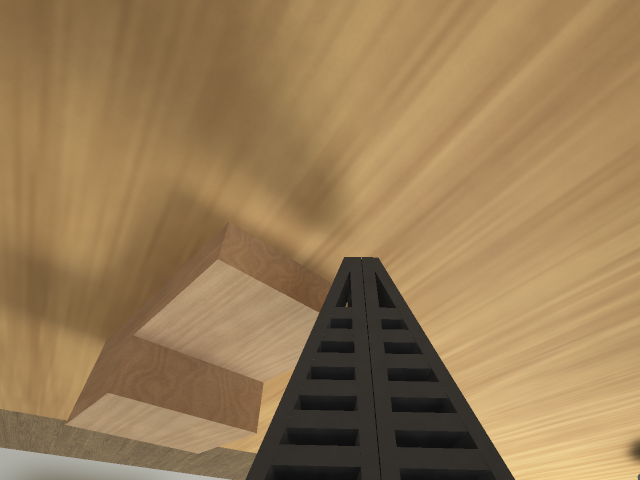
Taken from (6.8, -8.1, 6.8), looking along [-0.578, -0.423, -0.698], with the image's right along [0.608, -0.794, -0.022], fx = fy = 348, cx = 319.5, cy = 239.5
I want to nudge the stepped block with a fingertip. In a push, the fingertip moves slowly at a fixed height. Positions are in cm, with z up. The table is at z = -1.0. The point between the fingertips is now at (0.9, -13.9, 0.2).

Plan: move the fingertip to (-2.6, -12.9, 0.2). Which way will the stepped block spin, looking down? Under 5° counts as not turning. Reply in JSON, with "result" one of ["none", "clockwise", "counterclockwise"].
{"result": "none"}
